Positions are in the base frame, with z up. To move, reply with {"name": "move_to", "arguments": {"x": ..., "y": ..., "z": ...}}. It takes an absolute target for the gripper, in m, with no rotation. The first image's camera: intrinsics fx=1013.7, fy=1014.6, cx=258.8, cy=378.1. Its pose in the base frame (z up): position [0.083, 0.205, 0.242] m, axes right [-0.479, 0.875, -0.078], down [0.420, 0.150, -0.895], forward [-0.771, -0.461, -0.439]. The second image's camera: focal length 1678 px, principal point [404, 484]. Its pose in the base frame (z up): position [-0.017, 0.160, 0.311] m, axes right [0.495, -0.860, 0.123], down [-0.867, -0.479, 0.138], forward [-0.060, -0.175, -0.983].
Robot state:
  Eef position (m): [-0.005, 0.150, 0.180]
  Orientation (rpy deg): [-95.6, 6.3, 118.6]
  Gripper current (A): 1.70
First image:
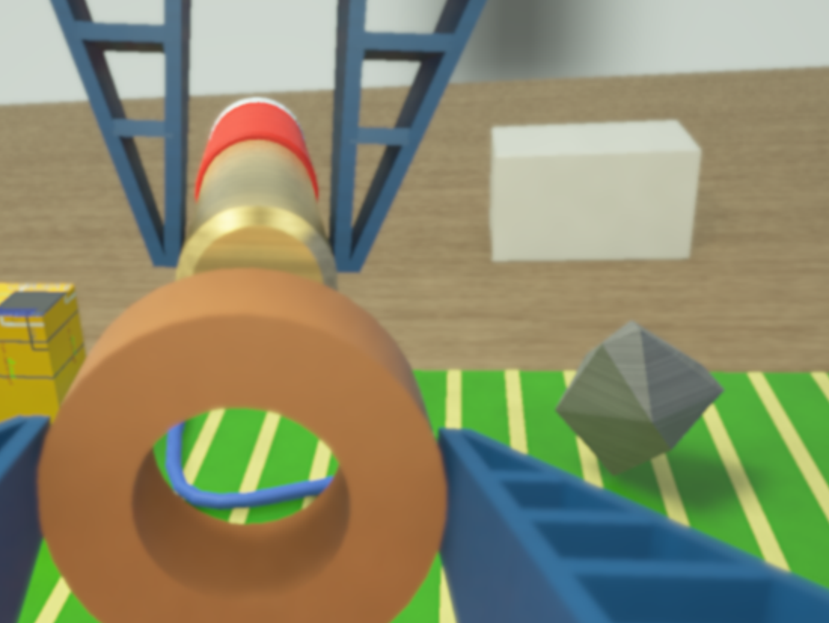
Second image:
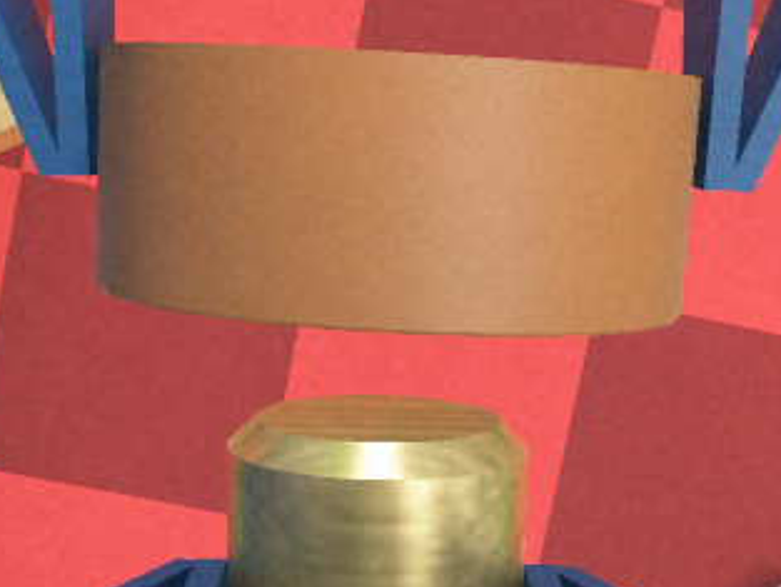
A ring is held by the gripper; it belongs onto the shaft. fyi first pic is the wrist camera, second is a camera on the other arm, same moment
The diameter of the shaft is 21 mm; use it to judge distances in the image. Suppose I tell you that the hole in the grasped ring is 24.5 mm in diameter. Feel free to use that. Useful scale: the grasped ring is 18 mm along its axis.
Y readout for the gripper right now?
0.150

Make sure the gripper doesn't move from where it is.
{"name": "move_to", "arguments": {"x": -0.005, "y": 0.150, "z": 0.180}}

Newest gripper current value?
1.70 A
